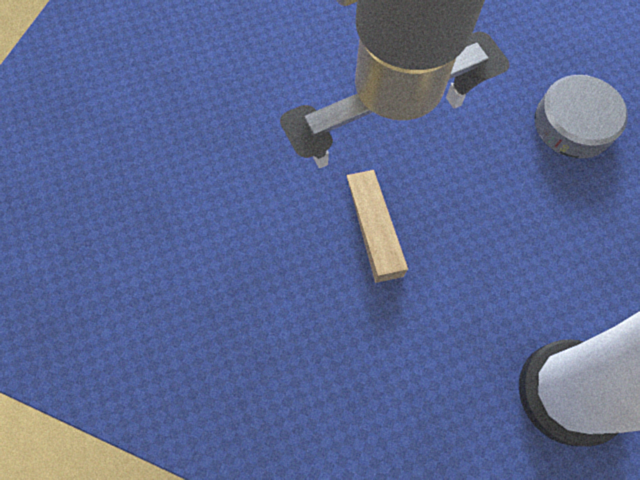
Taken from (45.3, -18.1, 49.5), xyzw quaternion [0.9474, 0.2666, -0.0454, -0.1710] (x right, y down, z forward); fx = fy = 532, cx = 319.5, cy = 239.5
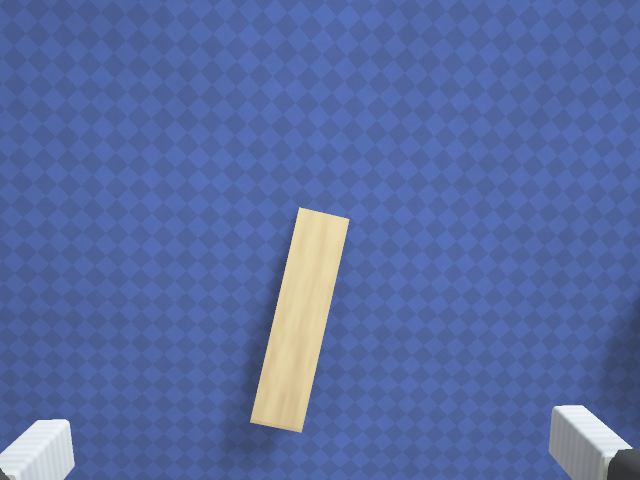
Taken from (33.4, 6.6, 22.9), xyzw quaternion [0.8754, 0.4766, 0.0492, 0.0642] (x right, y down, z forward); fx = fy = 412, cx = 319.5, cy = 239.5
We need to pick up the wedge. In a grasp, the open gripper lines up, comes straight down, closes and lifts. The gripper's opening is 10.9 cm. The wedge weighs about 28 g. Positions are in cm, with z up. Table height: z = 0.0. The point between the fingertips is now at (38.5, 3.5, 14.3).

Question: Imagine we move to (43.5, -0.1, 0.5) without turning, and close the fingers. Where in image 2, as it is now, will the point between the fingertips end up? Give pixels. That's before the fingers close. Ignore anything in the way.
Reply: (306, 383)

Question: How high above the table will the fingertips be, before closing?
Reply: 0.5 cm

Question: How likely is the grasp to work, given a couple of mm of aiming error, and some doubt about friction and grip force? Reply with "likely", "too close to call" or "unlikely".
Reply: likely

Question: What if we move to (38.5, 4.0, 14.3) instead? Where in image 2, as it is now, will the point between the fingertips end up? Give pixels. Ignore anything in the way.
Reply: (331, 425)

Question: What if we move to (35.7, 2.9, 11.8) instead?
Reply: (241, 314)

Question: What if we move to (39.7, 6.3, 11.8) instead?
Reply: (415, 364)
